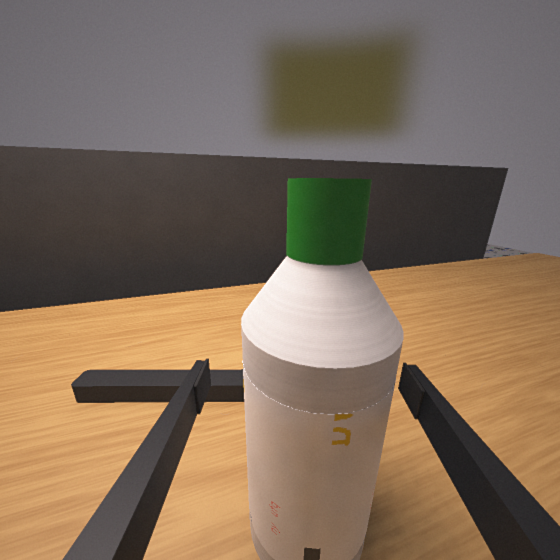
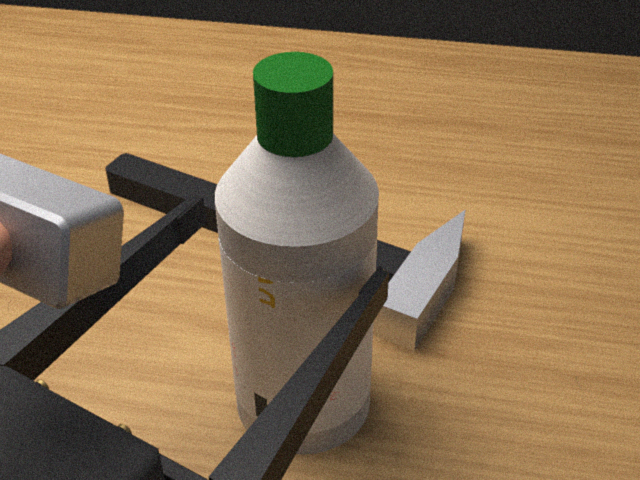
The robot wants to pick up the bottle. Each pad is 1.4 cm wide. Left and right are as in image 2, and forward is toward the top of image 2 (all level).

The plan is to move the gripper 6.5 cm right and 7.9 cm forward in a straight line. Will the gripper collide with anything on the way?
Yes
